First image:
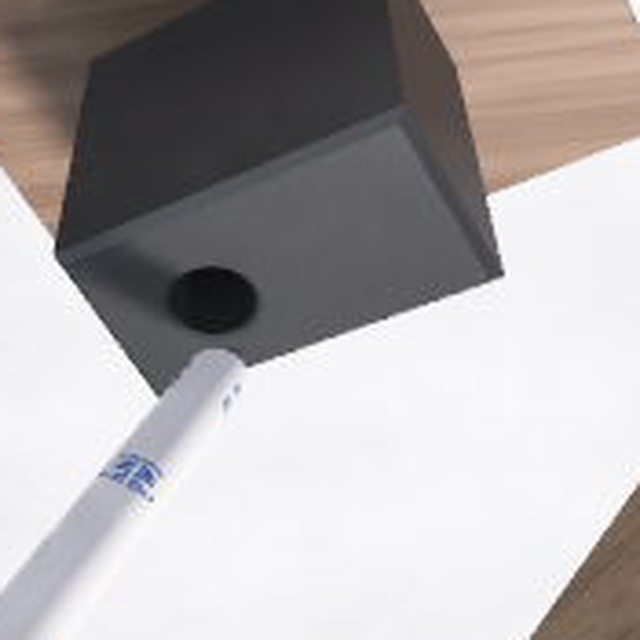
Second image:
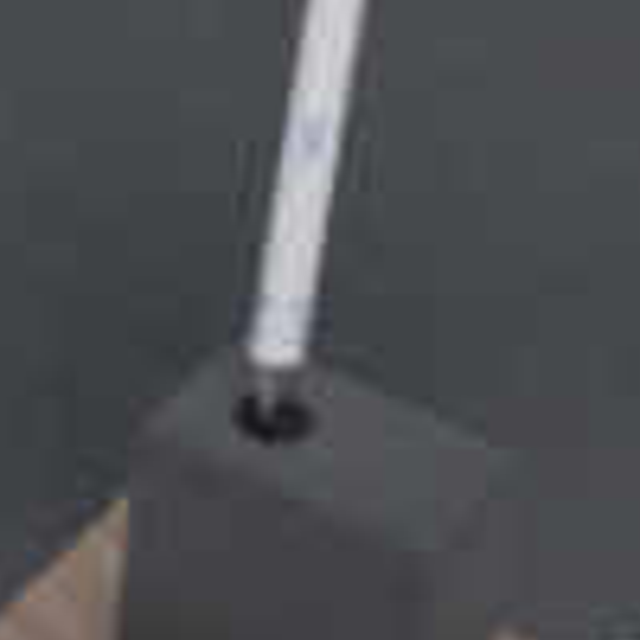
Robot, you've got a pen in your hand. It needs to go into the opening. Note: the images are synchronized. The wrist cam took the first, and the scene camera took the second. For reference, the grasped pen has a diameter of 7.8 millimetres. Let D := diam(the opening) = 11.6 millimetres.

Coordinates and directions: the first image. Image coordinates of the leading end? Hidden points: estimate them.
(240, 348)

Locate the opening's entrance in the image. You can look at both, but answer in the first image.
(212, 304)

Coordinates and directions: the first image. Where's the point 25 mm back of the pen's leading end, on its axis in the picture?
(178, 427)

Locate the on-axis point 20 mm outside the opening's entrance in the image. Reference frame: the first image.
(208, 402)

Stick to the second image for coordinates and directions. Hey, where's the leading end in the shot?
(264, 418)

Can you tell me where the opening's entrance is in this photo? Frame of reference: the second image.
(274, 416)

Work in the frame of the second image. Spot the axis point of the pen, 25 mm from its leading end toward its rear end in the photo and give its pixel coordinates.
(292, 254)

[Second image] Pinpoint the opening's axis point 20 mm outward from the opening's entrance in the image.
(288, 308)

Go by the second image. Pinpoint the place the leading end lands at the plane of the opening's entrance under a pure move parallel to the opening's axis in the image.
(262, 438)

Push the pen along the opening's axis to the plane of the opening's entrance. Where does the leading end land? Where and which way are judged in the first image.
(240, 330)

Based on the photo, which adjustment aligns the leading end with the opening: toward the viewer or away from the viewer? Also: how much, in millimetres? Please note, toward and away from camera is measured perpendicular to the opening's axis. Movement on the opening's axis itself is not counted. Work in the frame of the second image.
5.6 mm away

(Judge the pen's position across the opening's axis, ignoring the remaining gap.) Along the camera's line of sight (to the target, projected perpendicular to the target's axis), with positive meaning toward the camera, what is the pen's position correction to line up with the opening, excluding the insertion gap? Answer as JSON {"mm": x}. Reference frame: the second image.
{"mm": -5.6}

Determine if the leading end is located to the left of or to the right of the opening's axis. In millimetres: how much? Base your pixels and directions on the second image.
1.3 mm left

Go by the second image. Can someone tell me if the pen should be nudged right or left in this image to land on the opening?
It should be nudged right.

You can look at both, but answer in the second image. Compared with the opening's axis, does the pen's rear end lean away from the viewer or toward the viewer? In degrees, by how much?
21.9° away

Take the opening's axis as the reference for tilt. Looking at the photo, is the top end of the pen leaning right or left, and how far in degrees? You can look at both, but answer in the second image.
Right, 2.0°

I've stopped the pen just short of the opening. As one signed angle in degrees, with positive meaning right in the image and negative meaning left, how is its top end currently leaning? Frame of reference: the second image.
2.0°

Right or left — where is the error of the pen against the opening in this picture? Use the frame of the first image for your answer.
Right
